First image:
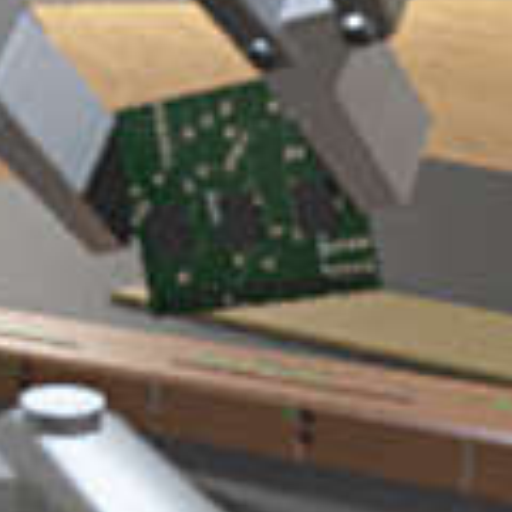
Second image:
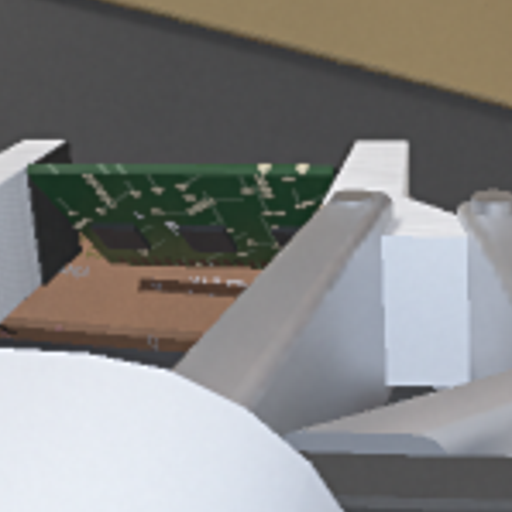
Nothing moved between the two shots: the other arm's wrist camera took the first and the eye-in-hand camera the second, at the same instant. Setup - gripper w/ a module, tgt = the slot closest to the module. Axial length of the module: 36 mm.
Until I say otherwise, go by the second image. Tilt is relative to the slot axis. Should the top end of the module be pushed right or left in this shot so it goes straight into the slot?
Right.

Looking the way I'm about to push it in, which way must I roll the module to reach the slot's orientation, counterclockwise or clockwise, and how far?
Counterclockwise, 2°.

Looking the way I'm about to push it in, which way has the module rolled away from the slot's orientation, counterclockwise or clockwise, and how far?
Clockwise, 2°.

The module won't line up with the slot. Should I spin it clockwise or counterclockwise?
Spin it 2° counterclockwise.

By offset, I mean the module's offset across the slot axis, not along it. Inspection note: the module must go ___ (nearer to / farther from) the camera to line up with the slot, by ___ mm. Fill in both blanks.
Nearer to, 1.0 mm

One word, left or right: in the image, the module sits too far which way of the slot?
left

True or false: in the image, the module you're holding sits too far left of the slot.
True
